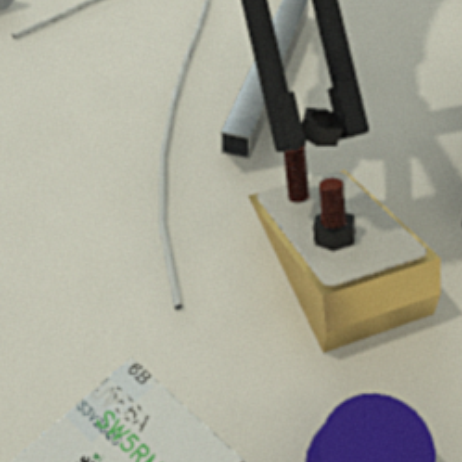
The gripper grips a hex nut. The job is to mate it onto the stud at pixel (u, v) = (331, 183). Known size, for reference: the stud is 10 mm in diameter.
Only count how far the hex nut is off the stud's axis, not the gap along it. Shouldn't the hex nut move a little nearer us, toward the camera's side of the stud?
Yes

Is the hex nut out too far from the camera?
Yes

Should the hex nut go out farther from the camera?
No

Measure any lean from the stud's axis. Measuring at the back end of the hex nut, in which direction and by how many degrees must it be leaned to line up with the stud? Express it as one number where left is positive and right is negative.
+19°

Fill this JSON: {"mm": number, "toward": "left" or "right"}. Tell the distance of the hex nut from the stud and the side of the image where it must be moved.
{"mm": 3.5, "toward": "right"}

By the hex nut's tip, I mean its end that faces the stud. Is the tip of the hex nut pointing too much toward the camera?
No
